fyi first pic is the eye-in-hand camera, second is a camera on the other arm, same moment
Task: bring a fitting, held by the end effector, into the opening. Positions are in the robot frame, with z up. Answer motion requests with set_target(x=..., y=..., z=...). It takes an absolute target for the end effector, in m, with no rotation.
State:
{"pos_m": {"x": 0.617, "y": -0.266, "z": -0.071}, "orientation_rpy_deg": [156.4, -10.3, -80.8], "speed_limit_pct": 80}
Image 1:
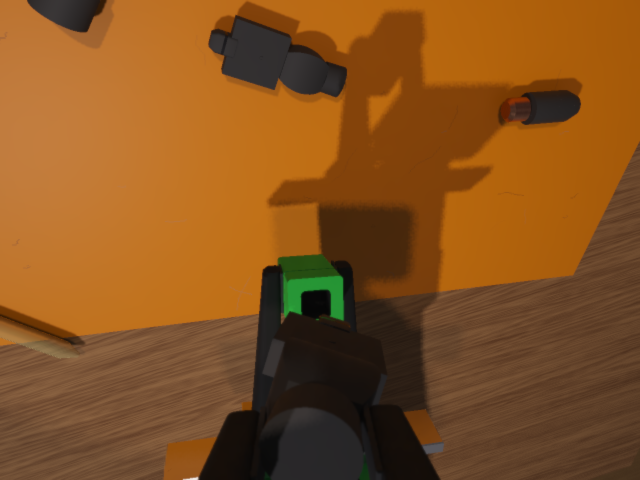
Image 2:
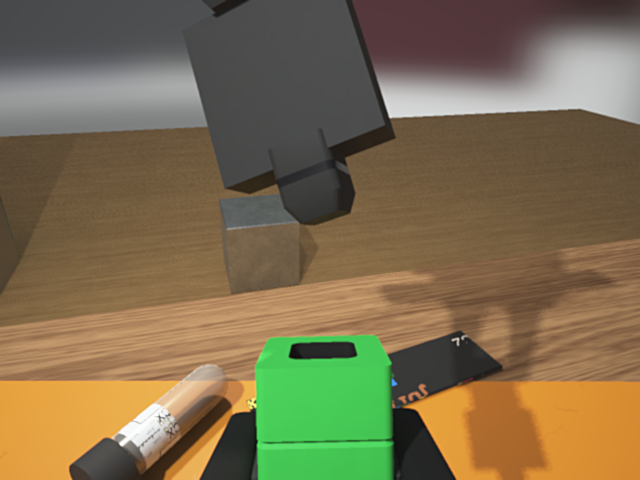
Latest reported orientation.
[156.4, -10.3, -80.8]
